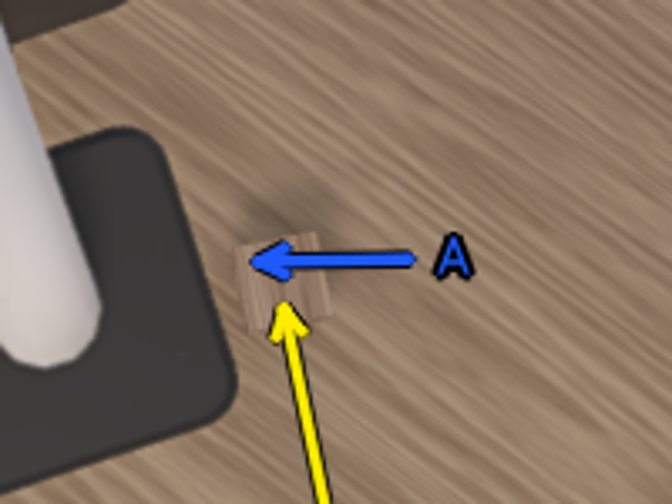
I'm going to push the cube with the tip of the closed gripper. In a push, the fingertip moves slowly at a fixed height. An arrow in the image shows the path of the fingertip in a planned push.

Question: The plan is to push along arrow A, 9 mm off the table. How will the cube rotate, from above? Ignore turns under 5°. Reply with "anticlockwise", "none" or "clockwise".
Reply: anticlockwise

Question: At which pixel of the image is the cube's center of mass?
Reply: (280, 285)

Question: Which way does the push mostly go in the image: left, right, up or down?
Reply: left
